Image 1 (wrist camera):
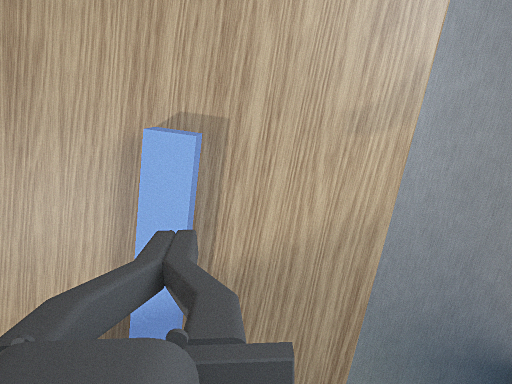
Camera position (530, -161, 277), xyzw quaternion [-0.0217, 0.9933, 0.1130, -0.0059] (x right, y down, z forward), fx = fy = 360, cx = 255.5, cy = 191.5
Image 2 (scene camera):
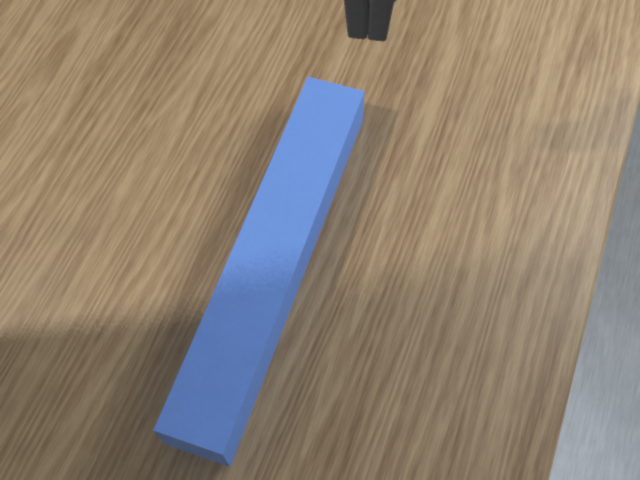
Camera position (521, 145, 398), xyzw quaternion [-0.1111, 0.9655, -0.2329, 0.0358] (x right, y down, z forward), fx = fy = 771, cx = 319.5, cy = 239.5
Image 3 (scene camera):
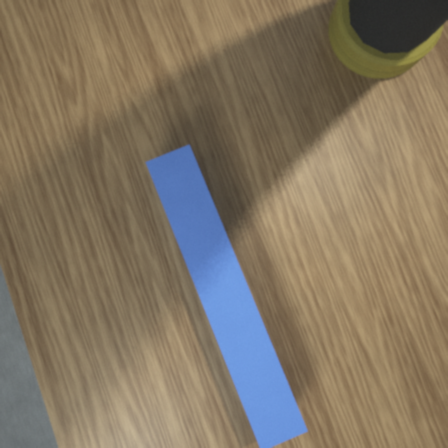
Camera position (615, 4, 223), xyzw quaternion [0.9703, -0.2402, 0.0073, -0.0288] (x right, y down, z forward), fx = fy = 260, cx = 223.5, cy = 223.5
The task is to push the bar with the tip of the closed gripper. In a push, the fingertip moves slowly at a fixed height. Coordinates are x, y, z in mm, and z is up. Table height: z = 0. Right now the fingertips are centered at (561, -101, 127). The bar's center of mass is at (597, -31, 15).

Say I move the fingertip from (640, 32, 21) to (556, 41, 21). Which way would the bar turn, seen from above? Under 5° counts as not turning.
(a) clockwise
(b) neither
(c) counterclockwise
c

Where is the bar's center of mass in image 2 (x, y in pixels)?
(272, 254)
